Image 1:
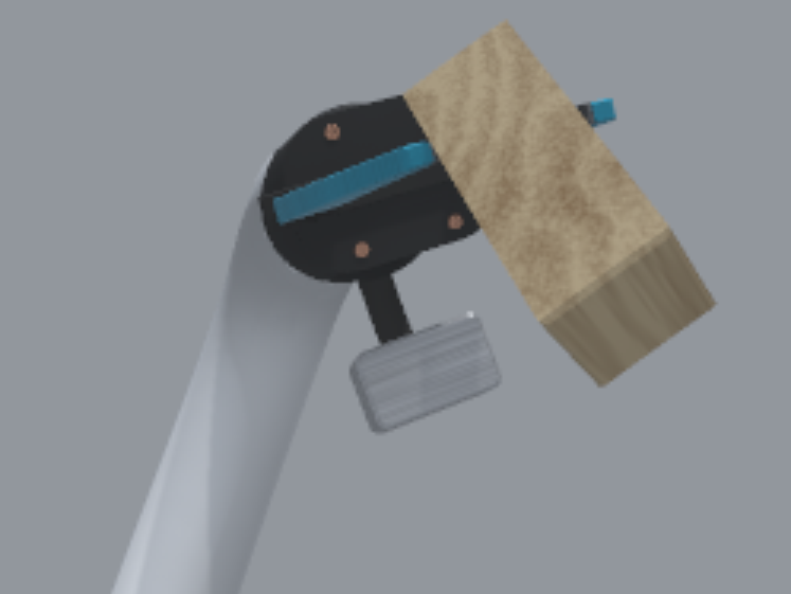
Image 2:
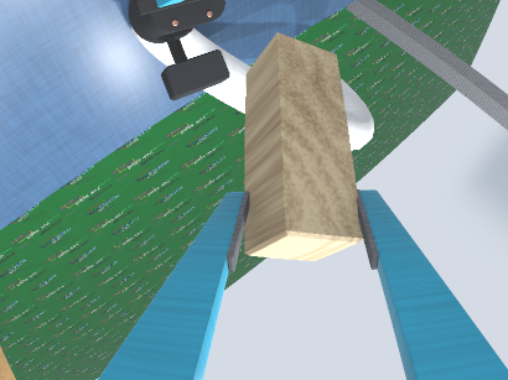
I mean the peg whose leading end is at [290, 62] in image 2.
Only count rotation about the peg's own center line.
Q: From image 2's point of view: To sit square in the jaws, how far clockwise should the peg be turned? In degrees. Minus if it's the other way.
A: -32

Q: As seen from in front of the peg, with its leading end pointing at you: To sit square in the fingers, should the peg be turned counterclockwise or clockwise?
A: clockwise

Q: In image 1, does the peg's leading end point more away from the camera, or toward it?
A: toward

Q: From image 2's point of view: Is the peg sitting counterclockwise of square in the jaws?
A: no

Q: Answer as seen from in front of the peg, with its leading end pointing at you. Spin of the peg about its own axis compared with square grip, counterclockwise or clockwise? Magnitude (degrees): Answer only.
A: 32° counterclockwise
